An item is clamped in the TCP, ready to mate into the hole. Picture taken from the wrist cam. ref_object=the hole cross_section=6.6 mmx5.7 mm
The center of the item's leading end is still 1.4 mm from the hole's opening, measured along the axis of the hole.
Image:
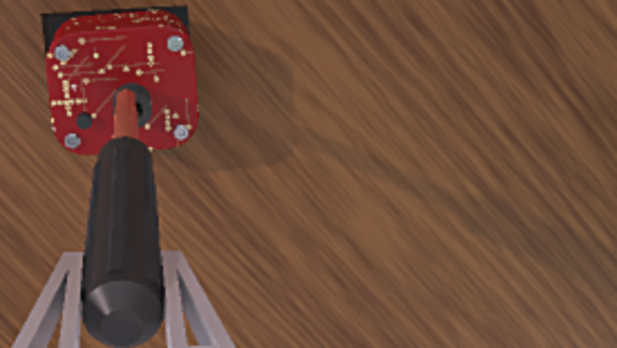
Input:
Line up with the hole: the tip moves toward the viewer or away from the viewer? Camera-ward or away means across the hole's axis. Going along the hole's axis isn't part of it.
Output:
away
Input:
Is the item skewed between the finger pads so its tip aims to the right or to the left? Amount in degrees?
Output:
1° right
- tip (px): x=126, y=97
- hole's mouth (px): x=132, y=110
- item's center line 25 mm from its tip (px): x=125, y=134
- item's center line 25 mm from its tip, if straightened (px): x=126, y=130
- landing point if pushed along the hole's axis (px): x=126, y=96
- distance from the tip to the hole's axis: 4.5 mm
